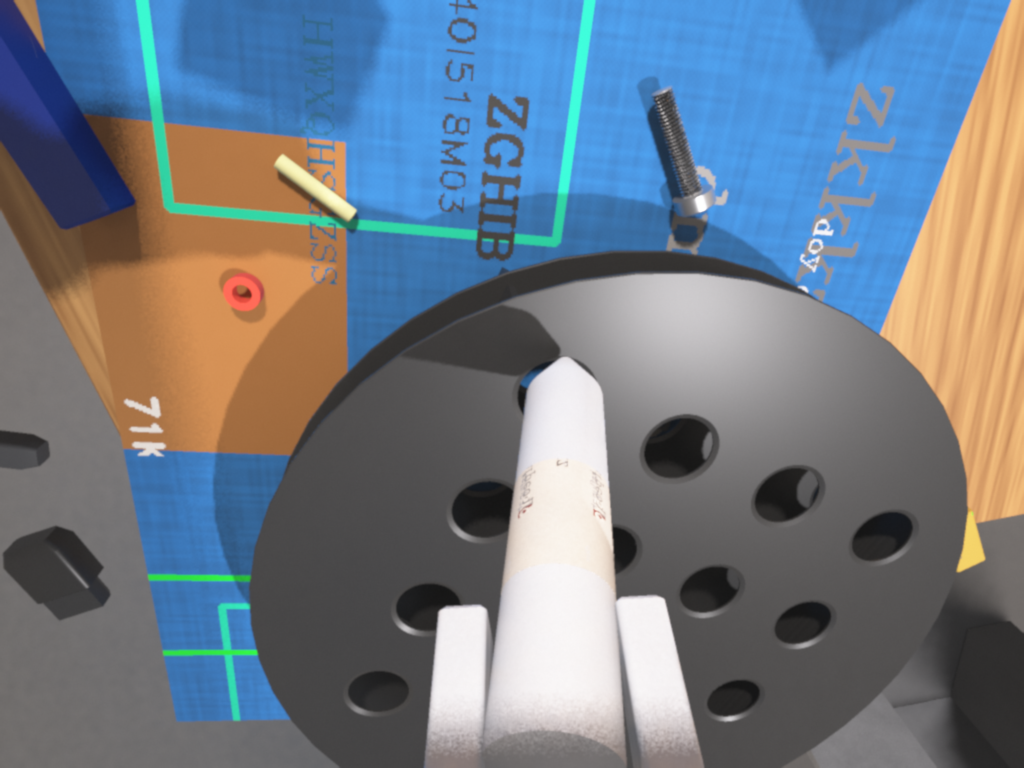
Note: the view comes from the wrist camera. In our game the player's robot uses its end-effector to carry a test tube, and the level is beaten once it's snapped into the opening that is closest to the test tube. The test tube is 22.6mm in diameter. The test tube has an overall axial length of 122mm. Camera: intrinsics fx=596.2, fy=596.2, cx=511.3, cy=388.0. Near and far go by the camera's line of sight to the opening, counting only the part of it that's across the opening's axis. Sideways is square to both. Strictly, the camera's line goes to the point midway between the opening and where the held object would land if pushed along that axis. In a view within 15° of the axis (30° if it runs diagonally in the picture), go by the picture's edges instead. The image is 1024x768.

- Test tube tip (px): (565, 364)
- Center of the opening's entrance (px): (555, 396)
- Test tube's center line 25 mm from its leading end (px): (563, 408)
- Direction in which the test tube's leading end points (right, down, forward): [0.09, -0.55, 0.83]
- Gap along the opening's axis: 6.7 mm
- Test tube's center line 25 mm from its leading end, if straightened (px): (580, 399)
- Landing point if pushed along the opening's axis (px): (561, 356)

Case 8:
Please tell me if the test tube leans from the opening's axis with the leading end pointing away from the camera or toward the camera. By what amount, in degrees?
Toward, 3 deg

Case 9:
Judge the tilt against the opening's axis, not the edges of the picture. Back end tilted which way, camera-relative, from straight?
Away from the camera.

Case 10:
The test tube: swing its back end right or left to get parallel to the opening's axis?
Right

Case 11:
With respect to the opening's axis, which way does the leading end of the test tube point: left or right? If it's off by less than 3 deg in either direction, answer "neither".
Right

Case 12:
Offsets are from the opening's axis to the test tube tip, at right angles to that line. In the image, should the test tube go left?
Yes

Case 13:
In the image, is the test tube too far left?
No

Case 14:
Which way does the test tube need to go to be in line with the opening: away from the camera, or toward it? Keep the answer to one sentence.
It needs to go away from the camera.
